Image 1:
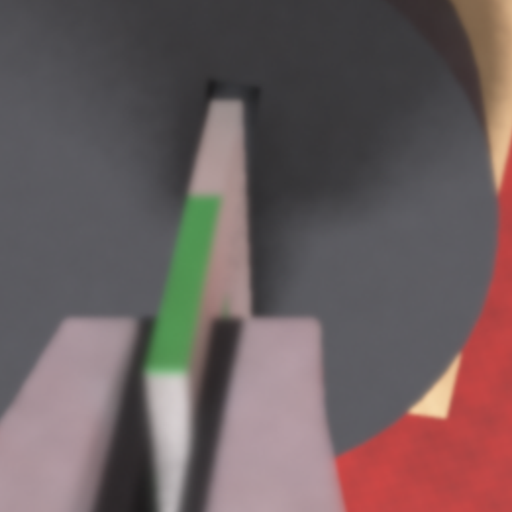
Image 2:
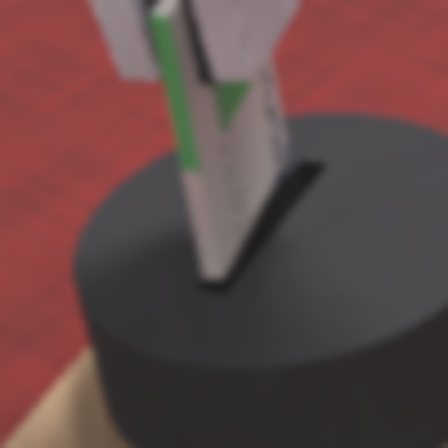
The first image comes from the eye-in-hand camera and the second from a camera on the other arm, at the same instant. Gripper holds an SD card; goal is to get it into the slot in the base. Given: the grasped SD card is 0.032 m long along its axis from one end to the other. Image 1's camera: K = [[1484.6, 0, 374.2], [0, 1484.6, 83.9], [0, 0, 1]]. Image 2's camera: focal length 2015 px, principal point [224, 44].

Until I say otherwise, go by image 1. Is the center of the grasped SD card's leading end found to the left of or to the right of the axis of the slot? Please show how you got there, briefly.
Leading end at [233, 246], slot at [212, 237]
Gap along the axis ≈ 1.1 mm
Pushed straight in, it lands at [235, 238]
Its miss has a component of 22.5 px to the right
Scale that way ≈ 13.47 px/mm
Offset = 22.5 / 13.47 = 1.7 mm
Final answer: right
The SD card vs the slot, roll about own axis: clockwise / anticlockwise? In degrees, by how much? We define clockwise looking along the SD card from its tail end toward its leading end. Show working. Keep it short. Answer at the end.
Across its leading end, its midline runs from [219, 246] to [248, 246]
Matched to the slot, that would run from [219, 244] to [247, 248]
So it's rolled about 10° anticlockwise
Final answer: 10° anticlockwise
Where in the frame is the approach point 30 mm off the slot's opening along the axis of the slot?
[158, 511]
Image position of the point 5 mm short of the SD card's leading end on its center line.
[227, 283]
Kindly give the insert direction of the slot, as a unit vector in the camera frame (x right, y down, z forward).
[0.00, -0.42, 0.91]
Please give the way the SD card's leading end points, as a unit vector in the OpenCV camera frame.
[0.01, -0.42, 0.91]
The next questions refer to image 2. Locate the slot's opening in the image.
[264, 223]
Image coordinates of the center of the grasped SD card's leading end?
[248, 214]
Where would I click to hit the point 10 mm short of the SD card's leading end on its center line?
[233, 138]
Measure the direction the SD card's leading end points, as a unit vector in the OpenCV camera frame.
[0.17, 0.86, 0.47]
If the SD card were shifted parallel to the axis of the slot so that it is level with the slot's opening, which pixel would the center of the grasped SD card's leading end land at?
[250, 222]
